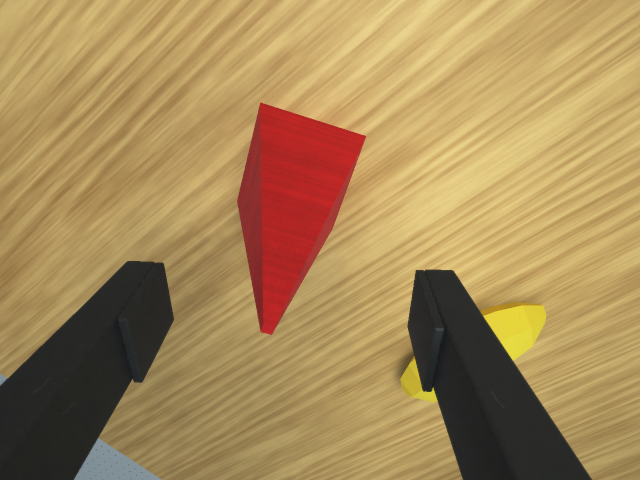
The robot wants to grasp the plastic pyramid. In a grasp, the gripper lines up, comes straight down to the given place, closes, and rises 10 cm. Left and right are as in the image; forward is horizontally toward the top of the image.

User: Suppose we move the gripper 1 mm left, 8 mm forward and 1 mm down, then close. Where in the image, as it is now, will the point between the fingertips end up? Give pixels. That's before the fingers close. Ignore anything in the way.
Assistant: [287, 272]

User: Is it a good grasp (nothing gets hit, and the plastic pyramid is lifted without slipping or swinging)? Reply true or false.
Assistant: true

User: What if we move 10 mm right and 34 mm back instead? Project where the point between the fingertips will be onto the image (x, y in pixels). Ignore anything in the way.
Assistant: [321, 377]

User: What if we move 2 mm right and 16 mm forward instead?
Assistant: [294, 249]
